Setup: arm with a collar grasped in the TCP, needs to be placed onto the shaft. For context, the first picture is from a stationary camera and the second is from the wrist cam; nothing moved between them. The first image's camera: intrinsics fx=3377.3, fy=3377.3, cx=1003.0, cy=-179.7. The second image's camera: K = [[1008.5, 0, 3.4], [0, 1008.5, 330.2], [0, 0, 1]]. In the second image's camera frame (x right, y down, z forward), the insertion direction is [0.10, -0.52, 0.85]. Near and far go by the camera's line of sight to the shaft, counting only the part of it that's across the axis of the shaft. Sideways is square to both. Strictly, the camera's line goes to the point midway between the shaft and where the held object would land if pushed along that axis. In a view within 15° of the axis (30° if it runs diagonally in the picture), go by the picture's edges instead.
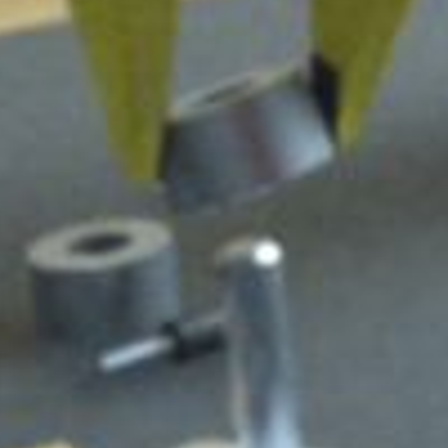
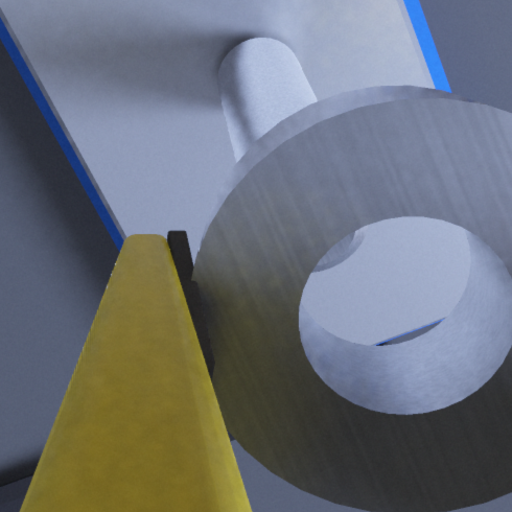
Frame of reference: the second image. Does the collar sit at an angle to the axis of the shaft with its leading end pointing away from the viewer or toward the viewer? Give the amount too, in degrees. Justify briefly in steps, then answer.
Leading end at [379, 265]
10 mm back along its center line: [392, 292]
If it were straight, that would be at [406, 322]
The difference has a component of 30.2 px toward the viewer
At about 10.31 px/mm, that's 30.2 / 10.31 = 2.9 mm
Its back end leans asin(2.9 / 10) = 17° that way, so its leading end points away from the viewer
Answer: Away, 17°
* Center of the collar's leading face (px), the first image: [252, 183]
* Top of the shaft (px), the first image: [246, 246]
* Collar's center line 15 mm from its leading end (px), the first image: [223, 109]
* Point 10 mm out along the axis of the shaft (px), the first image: [239, 196]
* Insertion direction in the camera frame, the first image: [0.06, 0.97, 0.23]
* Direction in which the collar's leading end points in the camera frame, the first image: [0.33, 0.94, 0.12]
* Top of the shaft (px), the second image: [313, 230]
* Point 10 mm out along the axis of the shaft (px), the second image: [331, 278]
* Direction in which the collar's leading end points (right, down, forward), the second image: [0.24, -0.28, 0.93]
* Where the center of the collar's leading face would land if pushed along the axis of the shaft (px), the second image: [355, 213]
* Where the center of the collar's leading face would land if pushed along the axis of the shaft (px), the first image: [259, 238]
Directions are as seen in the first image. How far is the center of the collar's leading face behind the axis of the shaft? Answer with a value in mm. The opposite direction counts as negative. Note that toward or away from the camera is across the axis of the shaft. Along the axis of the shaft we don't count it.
3.5
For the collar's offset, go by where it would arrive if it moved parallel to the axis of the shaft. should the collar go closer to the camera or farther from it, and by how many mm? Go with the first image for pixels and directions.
closer to the camera, 3.5 mm
